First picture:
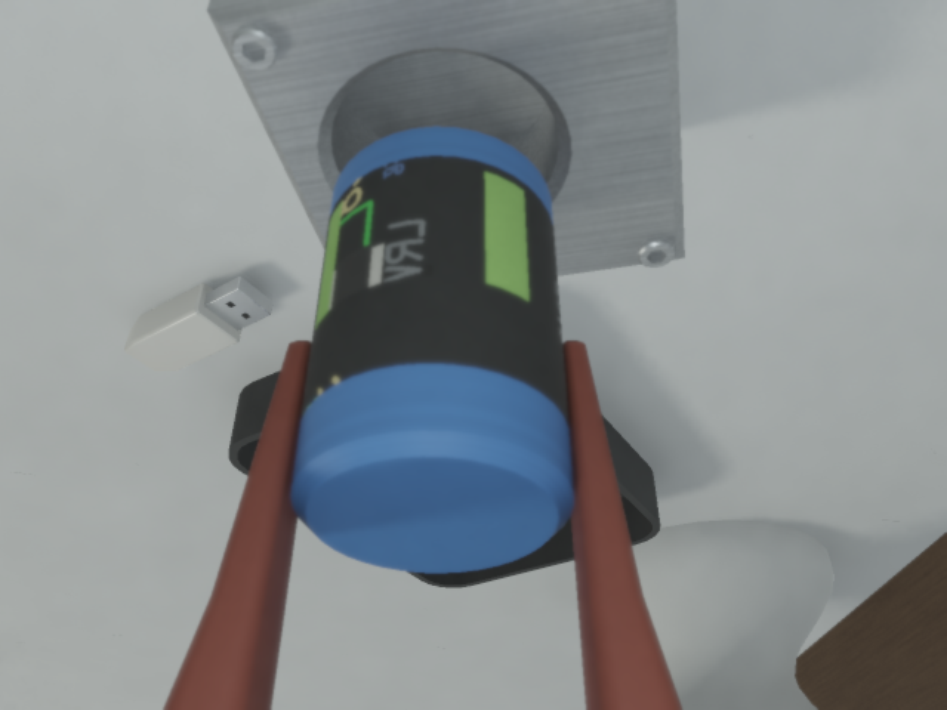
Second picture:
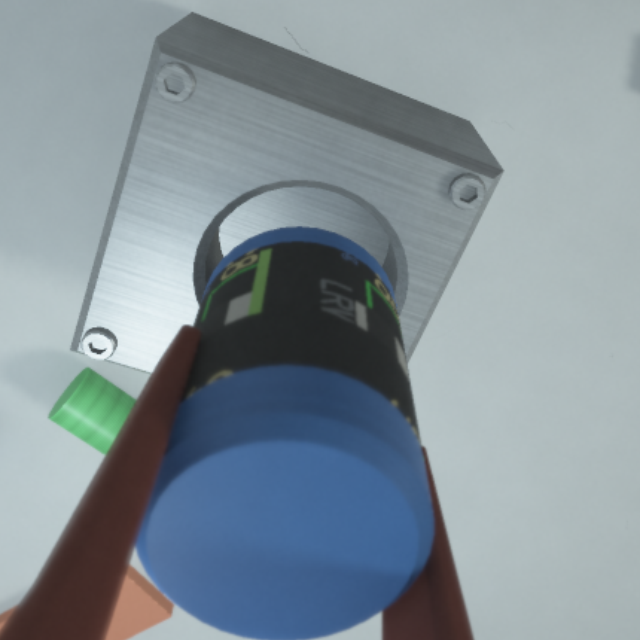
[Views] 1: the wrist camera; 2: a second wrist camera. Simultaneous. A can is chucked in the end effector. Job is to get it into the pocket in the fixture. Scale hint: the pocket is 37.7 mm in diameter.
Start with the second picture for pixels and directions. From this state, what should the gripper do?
It's lined up and straight, so push it straight in.
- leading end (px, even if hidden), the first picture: [442, 206]
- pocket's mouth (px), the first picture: [445, 158]
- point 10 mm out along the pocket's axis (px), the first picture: [443, 200]
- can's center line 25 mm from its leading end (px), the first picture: [438, 330]
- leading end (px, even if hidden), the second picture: [300, 310]
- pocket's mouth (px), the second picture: [301, 282]
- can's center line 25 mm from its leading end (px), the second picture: [294, 392]
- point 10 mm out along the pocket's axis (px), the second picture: [299, 307]
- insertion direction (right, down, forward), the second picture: [-0.03, -0.42, 0.91]
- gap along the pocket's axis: 11.2 mm
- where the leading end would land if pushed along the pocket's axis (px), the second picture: [302, 281]
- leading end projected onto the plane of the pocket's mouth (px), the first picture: [443, 159]
